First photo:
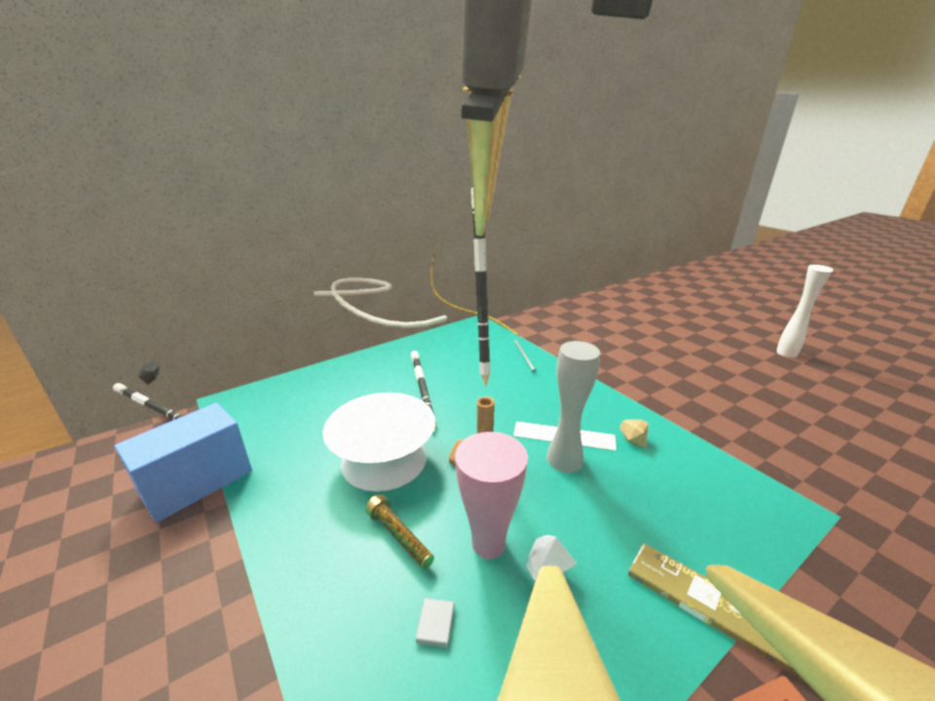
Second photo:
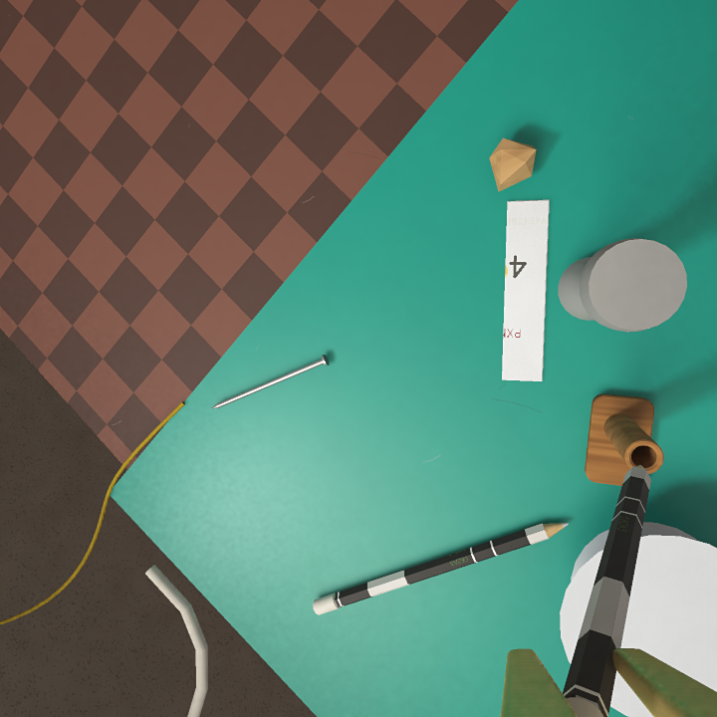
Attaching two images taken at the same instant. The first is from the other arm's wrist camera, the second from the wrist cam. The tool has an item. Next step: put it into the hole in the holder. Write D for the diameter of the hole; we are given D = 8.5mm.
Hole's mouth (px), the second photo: [644, 457]
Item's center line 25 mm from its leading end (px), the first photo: [484, 353]
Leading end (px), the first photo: [485, 387]
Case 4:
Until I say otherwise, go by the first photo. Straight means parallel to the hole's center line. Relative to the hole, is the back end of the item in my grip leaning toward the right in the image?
No
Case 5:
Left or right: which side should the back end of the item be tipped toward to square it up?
Right
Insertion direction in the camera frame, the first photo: [0.00, 0.88, 0.48]
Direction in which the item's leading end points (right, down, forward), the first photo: [0.05, 0.97, 0.22]
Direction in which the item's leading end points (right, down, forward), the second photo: [0.49, -0.20, 0.85]
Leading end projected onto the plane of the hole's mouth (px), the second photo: [634, 458]
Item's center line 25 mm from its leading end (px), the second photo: [634, 494]
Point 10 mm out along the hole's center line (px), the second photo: [650, 465]
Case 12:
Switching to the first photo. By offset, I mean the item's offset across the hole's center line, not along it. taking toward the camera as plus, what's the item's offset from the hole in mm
-3.2 mm
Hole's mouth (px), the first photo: [485, 401]
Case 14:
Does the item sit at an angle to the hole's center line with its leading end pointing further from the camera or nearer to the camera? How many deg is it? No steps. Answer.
16 deg nearer
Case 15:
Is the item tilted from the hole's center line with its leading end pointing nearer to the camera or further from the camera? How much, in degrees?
16 deg nearer
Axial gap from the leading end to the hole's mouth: 9.7 mm
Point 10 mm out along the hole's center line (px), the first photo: [486, 389]
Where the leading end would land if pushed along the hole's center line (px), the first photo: [485, 398]
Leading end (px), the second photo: [640, 466]
